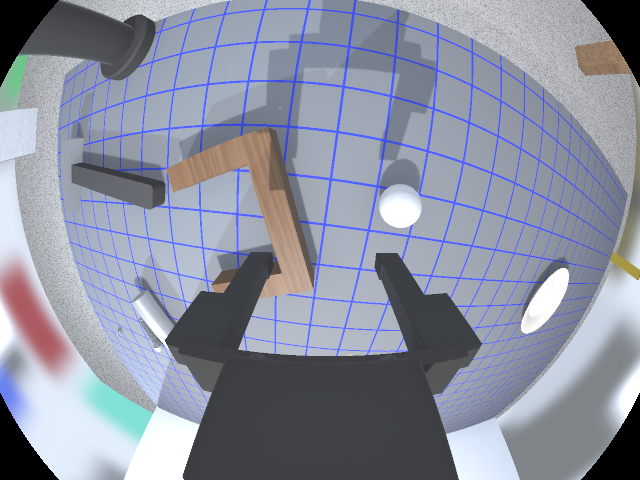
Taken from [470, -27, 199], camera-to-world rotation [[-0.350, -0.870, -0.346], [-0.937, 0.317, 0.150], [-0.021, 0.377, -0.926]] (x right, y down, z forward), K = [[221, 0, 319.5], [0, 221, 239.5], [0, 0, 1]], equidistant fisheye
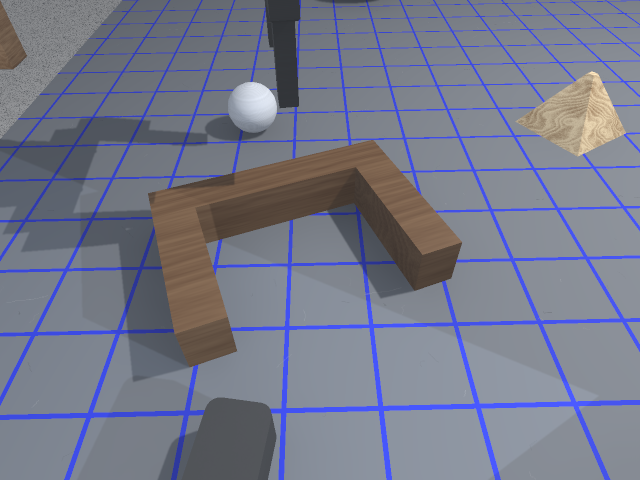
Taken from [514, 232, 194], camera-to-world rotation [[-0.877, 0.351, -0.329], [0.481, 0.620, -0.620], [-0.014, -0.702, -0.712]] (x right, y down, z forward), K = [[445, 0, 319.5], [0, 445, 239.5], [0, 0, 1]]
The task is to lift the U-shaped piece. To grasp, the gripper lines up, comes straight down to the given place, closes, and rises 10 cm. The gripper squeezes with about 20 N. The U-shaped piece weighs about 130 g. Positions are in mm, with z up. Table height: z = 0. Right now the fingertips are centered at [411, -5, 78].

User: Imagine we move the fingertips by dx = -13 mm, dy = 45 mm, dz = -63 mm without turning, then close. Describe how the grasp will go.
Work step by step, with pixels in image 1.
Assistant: Open fingertips: [252, 254] and [318, 255]
Their height above the table: 15 mm
Way in: clear.
The fingers overlap it by 15 mm from their tips.
Width at the pads: 24 mm
Once gripped, the pads press on it about 10° from head-on.
Weight: about 130 g
Center of mass: [253, 220], 50 mm horizontally from the middle of where it's gripped
The pads can hold that.
Answer: It's held firmly, and lifts cleanly.
